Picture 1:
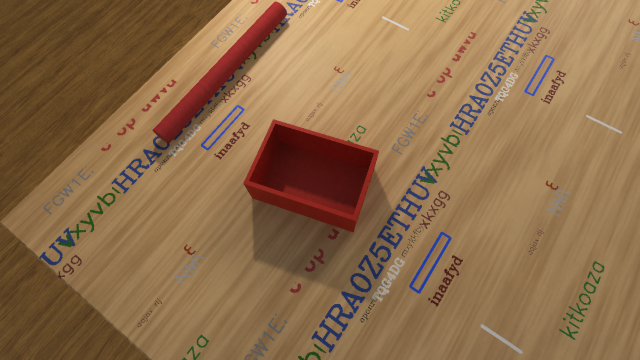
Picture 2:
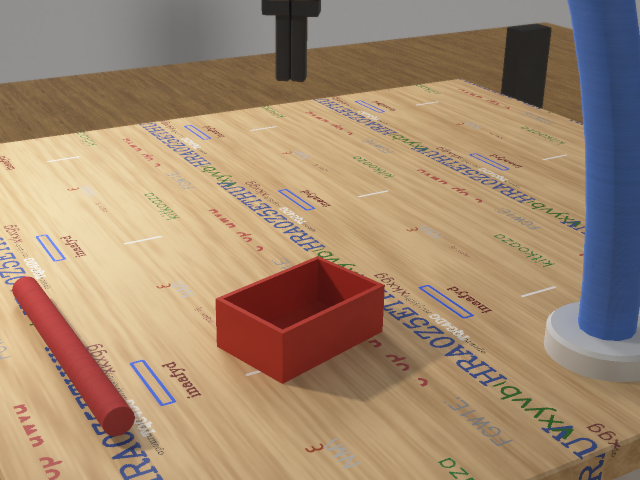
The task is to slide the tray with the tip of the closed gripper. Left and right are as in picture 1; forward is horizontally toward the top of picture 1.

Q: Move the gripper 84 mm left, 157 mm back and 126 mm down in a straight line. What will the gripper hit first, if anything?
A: Nothing
